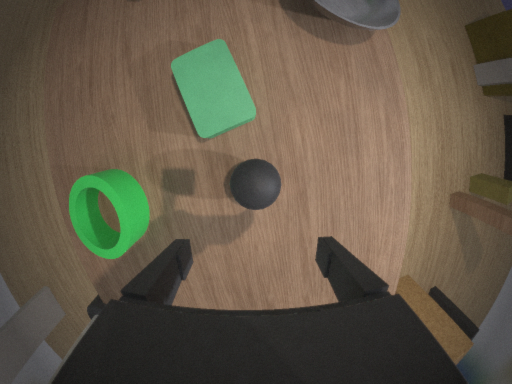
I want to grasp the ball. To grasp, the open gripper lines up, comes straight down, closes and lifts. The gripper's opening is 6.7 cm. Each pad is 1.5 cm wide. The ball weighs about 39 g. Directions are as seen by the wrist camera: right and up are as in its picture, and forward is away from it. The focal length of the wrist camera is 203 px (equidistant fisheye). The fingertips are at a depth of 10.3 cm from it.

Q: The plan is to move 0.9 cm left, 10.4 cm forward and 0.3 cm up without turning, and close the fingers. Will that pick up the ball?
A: No

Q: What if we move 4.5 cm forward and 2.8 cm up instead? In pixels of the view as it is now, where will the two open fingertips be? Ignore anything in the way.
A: (209, 196) and (299, 195)

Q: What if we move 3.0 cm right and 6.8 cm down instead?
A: (248, 349) and (347, 337)

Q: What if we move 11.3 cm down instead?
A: (210, 383) and (298, 381)

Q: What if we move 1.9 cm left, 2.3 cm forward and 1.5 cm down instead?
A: (176, 261) and (276, 262)
